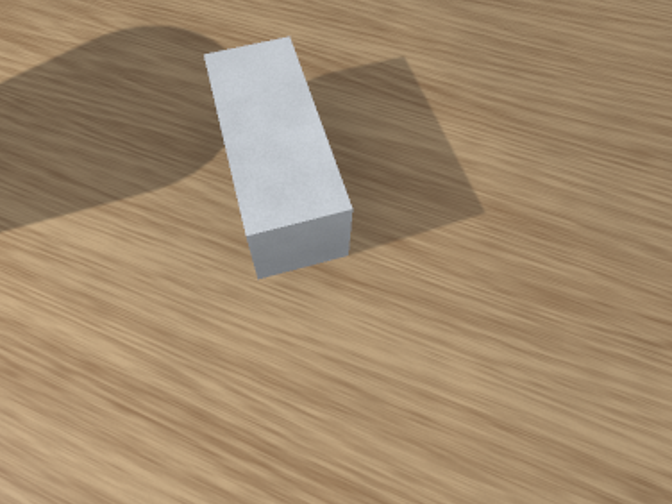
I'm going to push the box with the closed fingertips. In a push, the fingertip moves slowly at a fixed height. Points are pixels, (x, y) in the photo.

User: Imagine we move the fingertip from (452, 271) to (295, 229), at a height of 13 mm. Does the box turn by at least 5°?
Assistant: Yes
